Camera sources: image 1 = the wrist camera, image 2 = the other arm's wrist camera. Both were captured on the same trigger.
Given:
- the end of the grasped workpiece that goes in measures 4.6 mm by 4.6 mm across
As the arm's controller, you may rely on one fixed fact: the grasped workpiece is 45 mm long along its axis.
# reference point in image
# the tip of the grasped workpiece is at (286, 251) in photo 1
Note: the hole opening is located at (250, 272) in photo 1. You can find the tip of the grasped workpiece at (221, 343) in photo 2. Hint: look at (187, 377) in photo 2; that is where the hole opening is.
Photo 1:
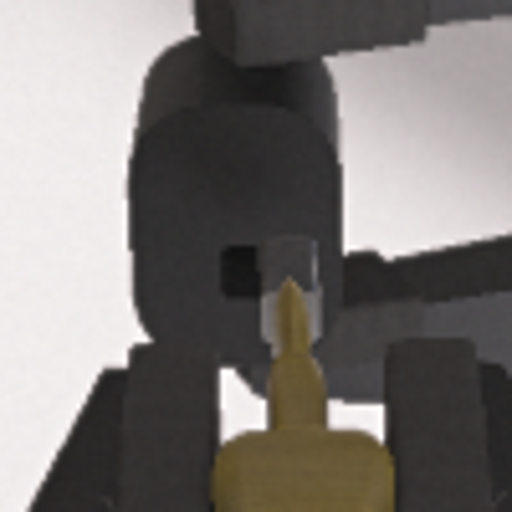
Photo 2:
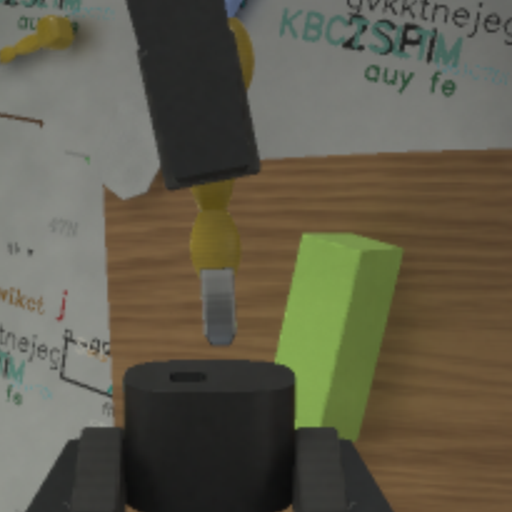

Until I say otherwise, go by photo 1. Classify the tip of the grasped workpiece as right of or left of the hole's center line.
right
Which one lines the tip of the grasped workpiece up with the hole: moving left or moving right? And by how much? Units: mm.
3.0 mm left
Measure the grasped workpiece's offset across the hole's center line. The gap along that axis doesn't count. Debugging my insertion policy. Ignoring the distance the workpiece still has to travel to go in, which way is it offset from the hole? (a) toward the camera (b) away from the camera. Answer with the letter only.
a
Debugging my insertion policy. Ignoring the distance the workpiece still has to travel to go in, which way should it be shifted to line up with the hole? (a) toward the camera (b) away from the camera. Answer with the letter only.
b
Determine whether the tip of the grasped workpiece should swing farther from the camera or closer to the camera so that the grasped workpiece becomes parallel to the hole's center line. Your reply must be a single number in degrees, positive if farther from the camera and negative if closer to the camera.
+3
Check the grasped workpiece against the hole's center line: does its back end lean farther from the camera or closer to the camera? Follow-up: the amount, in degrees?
3° farther
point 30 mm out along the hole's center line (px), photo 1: (244, 448)
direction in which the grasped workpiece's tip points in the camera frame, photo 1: [-0.05, -0.56, 0.83]
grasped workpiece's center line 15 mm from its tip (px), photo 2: (215, 238)
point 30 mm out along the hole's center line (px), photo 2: (186, 169)
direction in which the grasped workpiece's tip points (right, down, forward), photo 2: [0.06, 0.93, 0.37]
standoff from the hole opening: 5.8 mm
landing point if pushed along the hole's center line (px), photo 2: (220, 382)
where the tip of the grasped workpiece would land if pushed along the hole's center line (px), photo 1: (287, 222)
